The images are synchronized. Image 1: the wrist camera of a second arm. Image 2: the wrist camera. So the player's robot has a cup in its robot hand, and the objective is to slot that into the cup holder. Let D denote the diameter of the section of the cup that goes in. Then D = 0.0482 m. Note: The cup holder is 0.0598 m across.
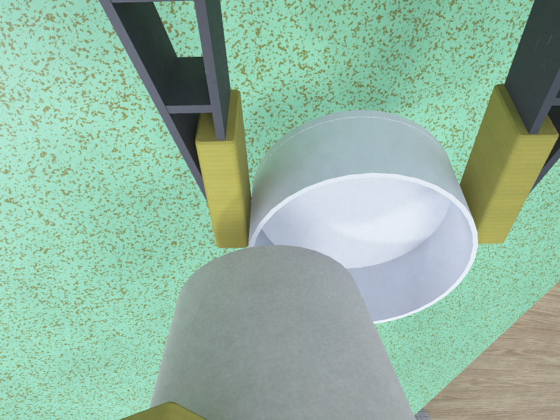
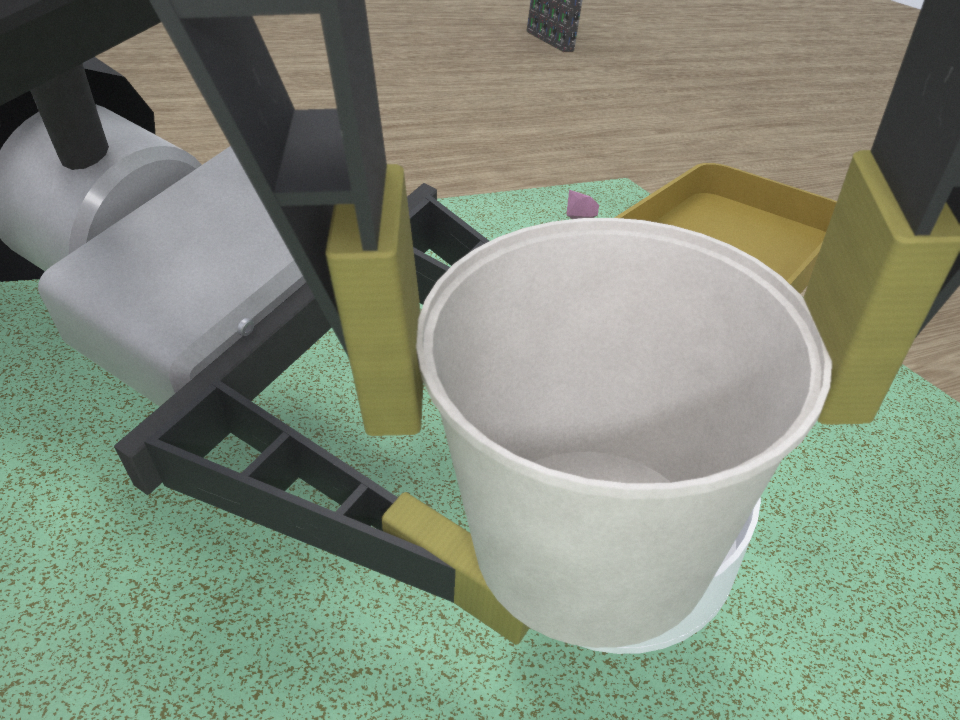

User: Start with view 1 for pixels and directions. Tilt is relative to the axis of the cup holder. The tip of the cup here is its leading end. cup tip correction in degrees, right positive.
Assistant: 5
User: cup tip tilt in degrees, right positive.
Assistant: -5
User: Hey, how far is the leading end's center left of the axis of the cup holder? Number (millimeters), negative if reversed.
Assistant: +26
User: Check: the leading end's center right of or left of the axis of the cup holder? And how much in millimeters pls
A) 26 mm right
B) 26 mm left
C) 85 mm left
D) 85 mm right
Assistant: B
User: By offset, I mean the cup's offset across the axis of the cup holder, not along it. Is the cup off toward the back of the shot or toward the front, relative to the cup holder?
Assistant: Toward the back
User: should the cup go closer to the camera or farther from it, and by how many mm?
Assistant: closer to the camera, 3 mm
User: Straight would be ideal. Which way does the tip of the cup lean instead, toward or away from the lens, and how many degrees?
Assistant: Away from the lens, 2°
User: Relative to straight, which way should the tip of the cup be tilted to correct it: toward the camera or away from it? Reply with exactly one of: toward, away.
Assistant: toward
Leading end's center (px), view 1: x=269, y=309
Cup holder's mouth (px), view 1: x=360, y=261
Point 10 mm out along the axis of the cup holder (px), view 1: x=365, y=290
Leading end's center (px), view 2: x=592, y=539
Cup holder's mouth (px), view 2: x=623, y=476
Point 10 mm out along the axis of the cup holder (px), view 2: x=627, y=450
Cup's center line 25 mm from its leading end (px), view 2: x=602, y=459
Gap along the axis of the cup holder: 12 mm
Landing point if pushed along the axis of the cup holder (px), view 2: x=588, y=568
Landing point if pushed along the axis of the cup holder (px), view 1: x=269, y=274
